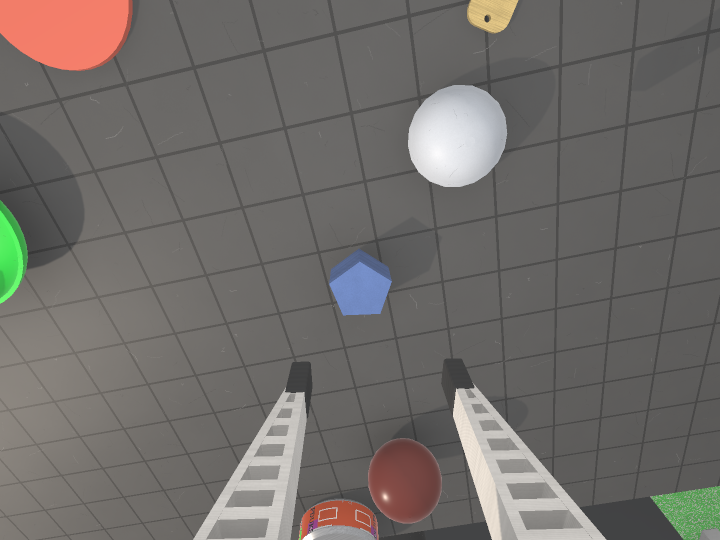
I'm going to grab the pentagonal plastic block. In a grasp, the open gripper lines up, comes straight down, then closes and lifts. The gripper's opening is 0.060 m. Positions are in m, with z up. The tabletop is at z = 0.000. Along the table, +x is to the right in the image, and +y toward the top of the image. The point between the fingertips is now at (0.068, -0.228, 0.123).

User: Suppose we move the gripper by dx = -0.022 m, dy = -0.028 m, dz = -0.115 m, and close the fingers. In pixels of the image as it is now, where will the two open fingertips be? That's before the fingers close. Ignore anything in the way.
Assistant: (300, 305) and (376, 303)

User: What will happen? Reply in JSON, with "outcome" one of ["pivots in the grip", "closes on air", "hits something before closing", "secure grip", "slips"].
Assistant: {"outcome": "hits something before closing"}

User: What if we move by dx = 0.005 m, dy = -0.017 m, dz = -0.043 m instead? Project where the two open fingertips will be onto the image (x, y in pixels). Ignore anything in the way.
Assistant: (329, 348) and (431, 346)

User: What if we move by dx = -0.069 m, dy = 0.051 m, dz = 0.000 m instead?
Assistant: (131, 273) and (283, 271)

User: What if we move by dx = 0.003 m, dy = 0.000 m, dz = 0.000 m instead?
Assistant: (317, 374) and (448, 371)

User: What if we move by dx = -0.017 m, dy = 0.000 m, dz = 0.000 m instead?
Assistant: (274, 375) and (405, 372)
